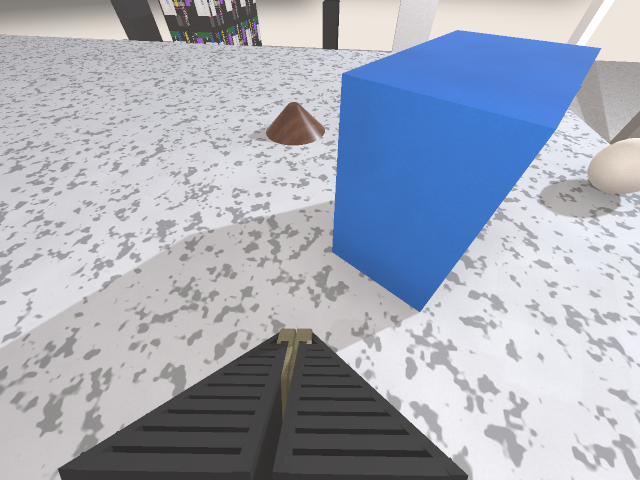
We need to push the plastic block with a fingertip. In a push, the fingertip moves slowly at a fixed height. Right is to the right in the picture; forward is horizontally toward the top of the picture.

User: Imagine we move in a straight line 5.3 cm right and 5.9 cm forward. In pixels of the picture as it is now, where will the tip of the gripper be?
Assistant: [397, 239]

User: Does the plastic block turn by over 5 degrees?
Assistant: No.

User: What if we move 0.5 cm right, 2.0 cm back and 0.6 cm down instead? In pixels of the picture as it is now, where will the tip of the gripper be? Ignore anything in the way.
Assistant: [309, 411]

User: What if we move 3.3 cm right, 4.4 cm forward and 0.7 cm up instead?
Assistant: [366, 252]

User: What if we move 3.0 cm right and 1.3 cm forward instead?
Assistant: [368, 319]
